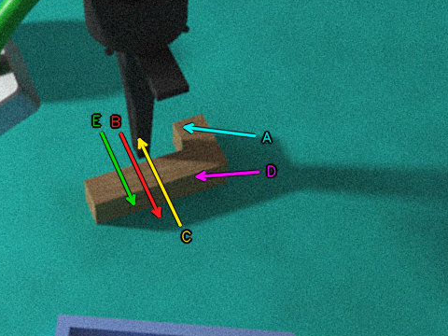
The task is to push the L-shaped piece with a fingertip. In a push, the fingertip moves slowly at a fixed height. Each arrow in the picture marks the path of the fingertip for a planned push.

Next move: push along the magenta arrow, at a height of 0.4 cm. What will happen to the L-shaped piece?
It slides along with almost no turn.
